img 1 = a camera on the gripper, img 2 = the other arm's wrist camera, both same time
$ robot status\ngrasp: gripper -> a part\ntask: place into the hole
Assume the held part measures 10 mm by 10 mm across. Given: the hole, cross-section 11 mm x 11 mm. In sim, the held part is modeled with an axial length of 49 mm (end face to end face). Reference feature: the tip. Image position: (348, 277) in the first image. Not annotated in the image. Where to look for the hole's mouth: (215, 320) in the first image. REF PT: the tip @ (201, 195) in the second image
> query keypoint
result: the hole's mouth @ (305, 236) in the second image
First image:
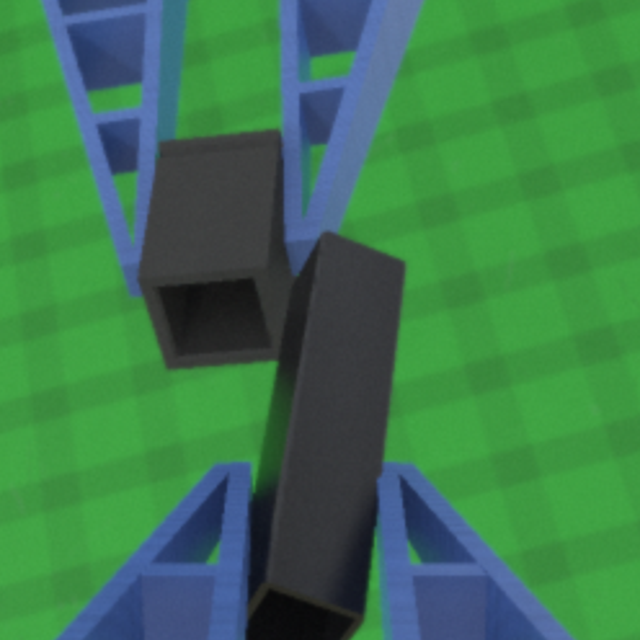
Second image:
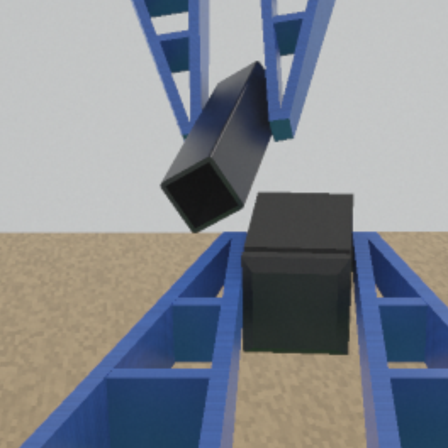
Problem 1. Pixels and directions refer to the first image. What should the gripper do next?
Swing the part's tail end 4° right, pivoting on its tip. Twist it 32° counterclockwise, as seen from its tail end. Move the part 14.3 mm left and 9.6 mm farther from the camera. Then slide it straight in.
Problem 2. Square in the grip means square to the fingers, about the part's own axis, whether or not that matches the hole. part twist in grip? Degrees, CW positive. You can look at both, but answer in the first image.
+23°
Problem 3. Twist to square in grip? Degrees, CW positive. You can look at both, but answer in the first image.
-23°
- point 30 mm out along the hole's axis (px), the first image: (190, 524)
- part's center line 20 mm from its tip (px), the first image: (328, 405)
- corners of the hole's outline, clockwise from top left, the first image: (156, 289), (253, 280), (271, 350), (178, 358)
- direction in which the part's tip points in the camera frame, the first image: [0.13, -0.71, 0.69]
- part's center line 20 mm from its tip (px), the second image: (224, 148)
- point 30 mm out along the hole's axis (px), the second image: (314, 170)
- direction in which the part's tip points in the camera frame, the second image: [-0.12, 0.42, -0.90]
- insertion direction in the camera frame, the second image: [-0.06, 0.38, -0.92]
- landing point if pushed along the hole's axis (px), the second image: (200, 199)
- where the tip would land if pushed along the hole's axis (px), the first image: (348, 268)
